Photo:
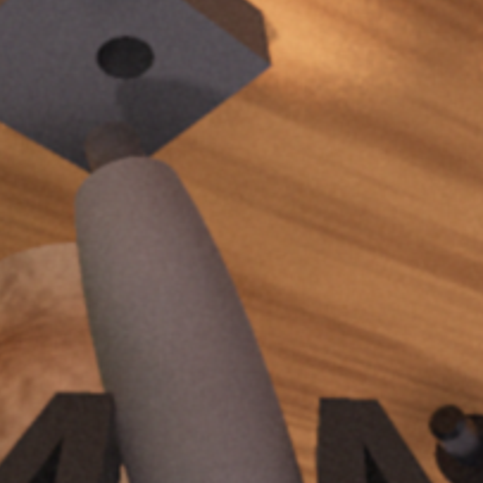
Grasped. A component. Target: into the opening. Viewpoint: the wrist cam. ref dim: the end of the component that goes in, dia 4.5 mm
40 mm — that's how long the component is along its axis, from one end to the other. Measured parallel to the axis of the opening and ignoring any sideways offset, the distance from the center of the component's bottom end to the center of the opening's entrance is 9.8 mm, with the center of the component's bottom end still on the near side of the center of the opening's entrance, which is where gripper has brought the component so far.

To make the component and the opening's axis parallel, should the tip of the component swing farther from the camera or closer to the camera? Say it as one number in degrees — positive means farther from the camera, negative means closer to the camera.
-1
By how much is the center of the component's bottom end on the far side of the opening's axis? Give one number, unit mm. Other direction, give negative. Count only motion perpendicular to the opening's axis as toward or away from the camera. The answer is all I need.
0.1
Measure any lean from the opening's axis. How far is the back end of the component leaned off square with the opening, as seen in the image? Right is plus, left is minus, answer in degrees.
11°
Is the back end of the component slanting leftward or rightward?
It slants rightward.
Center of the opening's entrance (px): (125,58)
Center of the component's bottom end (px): (110,140)
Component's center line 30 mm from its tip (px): (212,469)
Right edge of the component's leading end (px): (137,135)
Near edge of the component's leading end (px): (109,120)
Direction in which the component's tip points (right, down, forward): [-0.27, -0.70, 0.67]
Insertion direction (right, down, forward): [-0.08, -0.72, 0.68]
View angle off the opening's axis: 42°
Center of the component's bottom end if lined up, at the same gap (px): (128,138)
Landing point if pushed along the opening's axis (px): (108,59)
